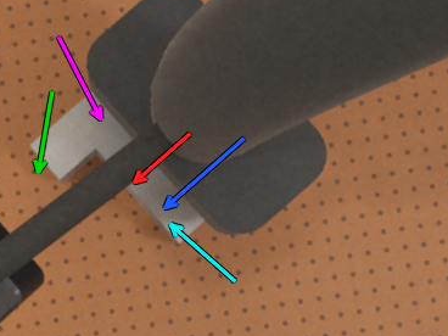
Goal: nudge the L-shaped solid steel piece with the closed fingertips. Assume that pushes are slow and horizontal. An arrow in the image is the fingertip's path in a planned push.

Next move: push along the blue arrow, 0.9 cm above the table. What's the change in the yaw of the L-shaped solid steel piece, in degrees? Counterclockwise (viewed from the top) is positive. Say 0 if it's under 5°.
-26
